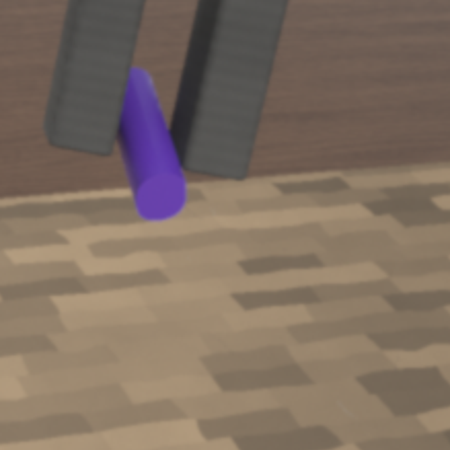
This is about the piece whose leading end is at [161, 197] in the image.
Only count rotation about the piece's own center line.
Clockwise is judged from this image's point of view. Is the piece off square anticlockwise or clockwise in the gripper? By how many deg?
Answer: 12.5 deg anticlockwise
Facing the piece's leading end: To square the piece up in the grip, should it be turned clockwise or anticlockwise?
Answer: clockwise
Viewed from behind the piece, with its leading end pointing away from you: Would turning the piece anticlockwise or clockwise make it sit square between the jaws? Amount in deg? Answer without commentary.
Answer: 12.5 deg anticlockwise
